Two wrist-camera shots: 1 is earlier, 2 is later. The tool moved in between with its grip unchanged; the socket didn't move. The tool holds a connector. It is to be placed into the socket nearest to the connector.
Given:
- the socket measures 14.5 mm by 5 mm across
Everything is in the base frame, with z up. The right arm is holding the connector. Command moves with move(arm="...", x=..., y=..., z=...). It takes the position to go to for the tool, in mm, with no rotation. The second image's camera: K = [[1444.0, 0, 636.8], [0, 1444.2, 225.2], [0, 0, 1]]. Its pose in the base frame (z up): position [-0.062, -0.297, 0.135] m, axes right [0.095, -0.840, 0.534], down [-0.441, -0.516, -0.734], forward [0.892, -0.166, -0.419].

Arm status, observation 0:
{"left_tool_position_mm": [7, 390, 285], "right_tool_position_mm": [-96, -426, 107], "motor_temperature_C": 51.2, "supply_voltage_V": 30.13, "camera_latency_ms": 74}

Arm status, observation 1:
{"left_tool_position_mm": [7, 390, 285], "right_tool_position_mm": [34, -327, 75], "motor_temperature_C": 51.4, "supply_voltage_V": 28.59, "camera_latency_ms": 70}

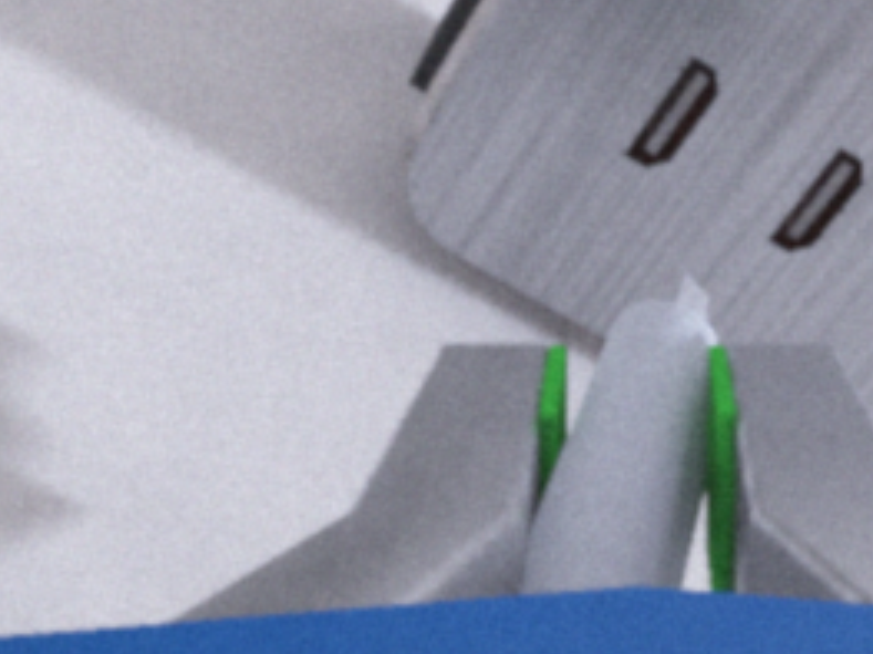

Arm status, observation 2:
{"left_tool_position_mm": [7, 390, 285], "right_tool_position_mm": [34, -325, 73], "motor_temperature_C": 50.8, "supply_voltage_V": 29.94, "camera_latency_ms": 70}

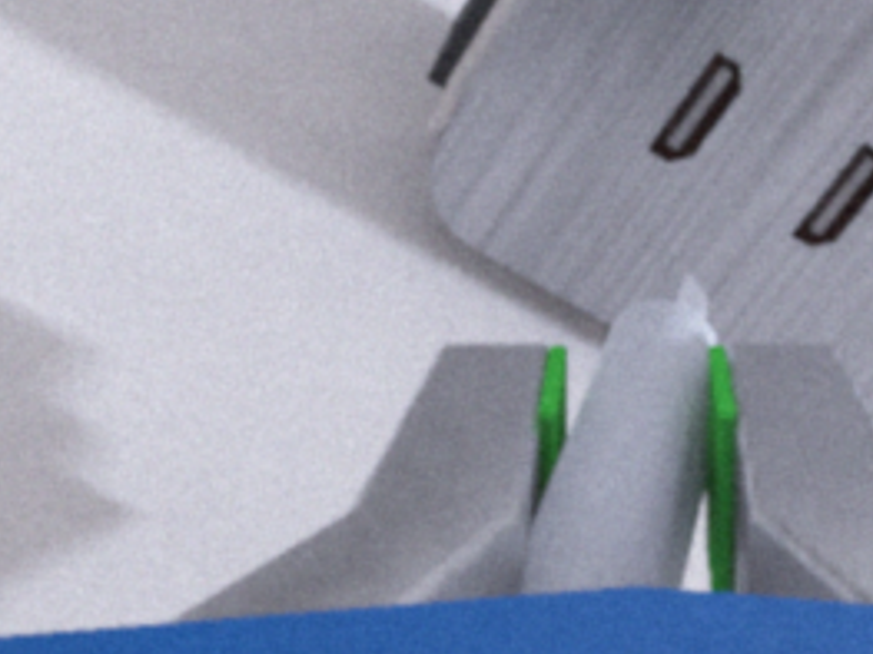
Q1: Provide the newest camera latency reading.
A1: 70 ms

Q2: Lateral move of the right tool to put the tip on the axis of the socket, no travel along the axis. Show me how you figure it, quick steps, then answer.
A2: Now at [34, -325, 73]
Move by [0, 1, 4]
x: 34 + 0 = 34
y: -325 + 1 = -324
z: 73 + 4 = 77
So: move(arm="right", x=34, y=-324, z=77)

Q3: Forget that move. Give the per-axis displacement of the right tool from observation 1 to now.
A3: [0, 2, -2]

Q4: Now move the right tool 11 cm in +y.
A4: move(arm="right", x=34, y=-215, z=73)
